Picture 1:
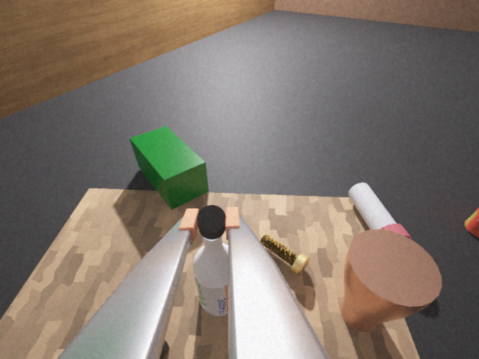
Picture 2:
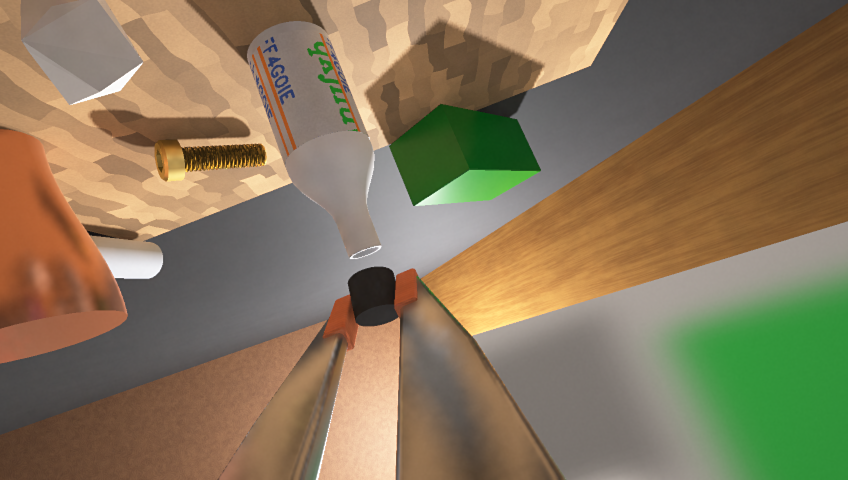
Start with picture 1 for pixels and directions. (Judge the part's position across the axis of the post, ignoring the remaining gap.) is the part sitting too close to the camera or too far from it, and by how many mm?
too close to the camera, 2.8 mm

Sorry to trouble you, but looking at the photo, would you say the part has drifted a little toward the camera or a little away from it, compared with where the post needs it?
toward

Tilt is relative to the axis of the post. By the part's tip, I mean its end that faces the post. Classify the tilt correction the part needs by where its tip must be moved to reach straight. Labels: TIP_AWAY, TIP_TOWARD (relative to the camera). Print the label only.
TIP_TOWARD

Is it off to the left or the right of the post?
right
